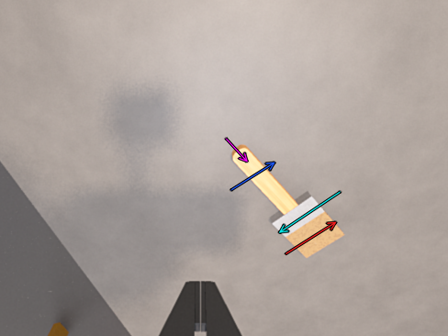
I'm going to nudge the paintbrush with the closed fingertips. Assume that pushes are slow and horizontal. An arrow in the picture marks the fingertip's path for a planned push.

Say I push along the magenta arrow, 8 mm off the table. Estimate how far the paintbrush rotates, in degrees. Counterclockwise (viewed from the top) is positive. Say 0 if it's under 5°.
0
